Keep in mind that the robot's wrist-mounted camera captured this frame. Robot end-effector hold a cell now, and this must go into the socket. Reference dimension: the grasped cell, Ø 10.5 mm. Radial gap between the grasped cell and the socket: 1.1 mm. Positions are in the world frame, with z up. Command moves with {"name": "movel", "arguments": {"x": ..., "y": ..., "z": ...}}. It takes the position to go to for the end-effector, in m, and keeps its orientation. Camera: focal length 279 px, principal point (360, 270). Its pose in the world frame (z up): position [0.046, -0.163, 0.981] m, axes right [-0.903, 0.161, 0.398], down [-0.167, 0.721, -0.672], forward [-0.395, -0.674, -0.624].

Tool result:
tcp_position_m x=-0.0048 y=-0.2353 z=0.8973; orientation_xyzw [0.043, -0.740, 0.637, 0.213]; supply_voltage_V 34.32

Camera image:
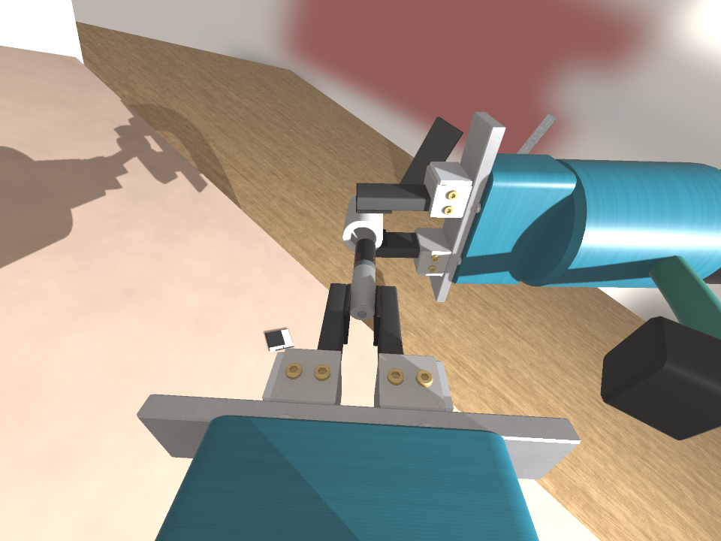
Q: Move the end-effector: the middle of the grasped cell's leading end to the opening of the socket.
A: {"name": "movel", "arguments": {"x": -0.0016, "y": -0.2363, "z": 0.9007}}
